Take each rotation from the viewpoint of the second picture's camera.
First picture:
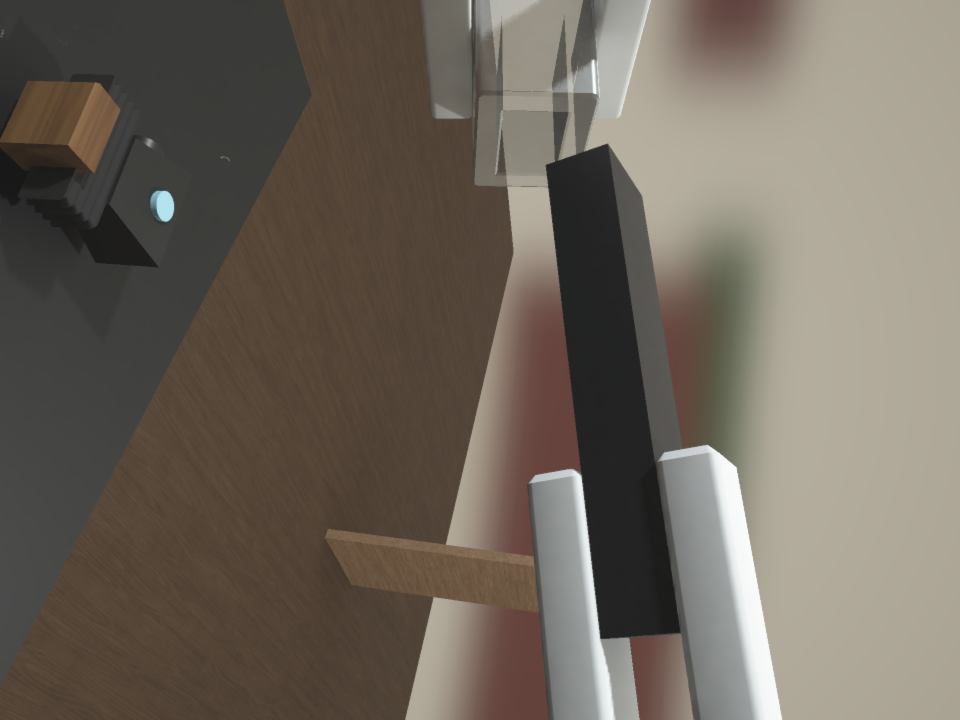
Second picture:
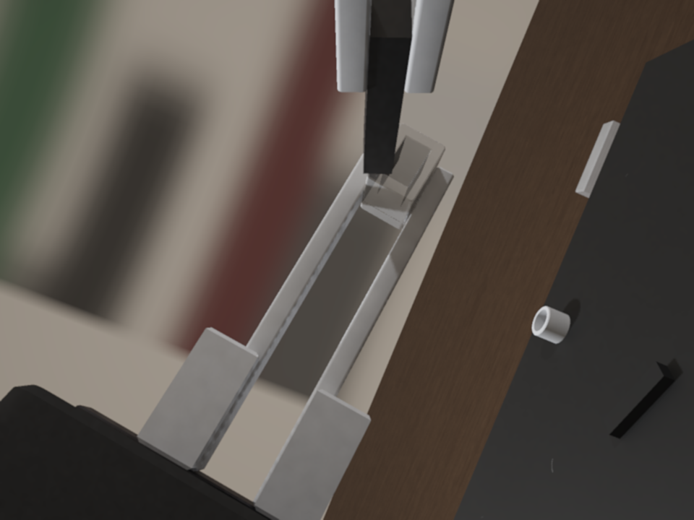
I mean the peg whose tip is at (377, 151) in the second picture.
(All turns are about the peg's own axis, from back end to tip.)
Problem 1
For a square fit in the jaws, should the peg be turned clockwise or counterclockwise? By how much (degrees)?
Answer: 0°
